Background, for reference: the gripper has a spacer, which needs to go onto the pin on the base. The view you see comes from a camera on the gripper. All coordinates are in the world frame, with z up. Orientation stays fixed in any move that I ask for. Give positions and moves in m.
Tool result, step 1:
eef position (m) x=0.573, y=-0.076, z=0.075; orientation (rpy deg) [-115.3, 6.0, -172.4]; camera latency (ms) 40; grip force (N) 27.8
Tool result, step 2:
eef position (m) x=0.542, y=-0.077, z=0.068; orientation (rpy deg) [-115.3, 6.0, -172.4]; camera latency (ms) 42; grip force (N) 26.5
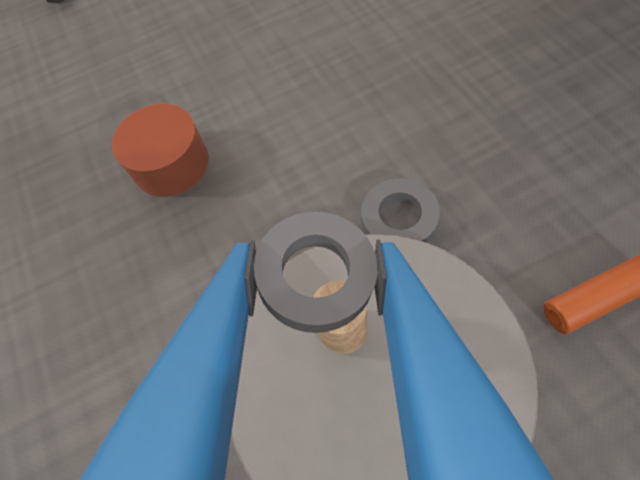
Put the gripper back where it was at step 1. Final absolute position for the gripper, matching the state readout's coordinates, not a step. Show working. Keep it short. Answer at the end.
Now at x=0.542, y=-0.077, z=0.068
Move by x=0.031, y=0.001, z=0.007
x: 0.542 + 0.031 = 0.573
y: -0.077 + 0.001 = -0.076
z: 0.068 + 0.007 = 0.075
Answer: x=0.573, y=-0.076, z=0.075
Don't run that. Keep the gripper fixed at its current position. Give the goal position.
x=0.542, y=-0.077, z=0.068
